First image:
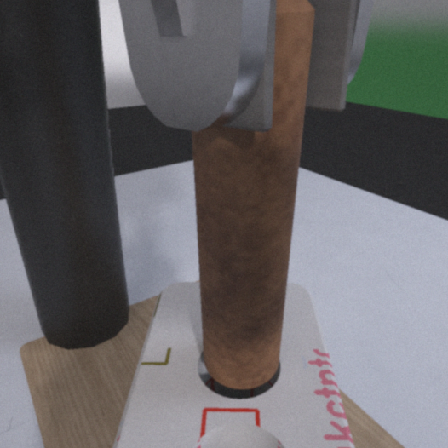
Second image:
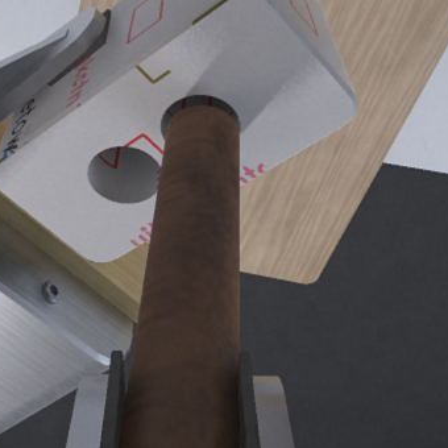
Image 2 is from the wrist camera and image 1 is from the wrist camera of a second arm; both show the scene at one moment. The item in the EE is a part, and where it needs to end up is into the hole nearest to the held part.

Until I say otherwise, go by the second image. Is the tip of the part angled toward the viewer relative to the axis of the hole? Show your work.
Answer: Tip at (203, 129)
50 mm back along its center line: (179, 435)
If it were straight, that would be at (206, 422)
The difference has a component of 15.4 px away from the viewer
At about 5.09 px/mm, that's 15.4 / 5.09 = 3.0 mm
Its back end leans asin(3.0 / 50) = 3° that way, so its tip points toward the viewer
Answer: Yes
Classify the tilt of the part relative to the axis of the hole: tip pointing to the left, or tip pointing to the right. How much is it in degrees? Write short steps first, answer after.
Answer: Tip at (203, 129)
50 mm back along its center line: (179, 435)
If it were straight, that would be at (206, 422)
The difference has a component of 27.0 px to the left
At about 8.95 px/mm, that's 27.0 / 8.95 = 3.0 mm
Its back end leans asin(3.0 / 50) = 3° that way, so its tip points to the right
Answer: Right, 3 degrees
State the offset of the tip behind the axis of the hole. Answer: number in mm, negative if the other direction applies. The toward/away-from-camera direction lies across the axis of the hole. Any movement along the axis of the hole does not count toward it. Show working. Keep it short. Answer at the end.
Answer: The second image: tip at (203, 129), hole at (200, 127)
The first image: tip at (241, 359), hole at (239, 363)
Let g be the gap along the axis, d the offset away from the second image's camera, and s the offset to the right in the second image
s ≈ 0.5 mm
In the second image it looks 0.4 mm out along the axis: 0.63 g + 0.78 d = 0.4
In the first image it looks 0.7 mm out along the axis: 0.69 g - 0.45 d + 0.57 s = 0.7
Solving: g = 0.6 mm, d = 0.0 mm
Answer: 0.0
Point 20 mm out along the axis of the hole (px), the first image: (239, 270)
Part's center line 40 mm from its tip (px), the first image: (246, 146)
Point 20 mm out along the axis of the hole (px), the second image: (200, 209)
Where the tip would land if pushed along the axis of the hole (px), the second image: (203, 127)
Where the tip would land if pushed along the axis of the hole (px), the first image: (241, 362)
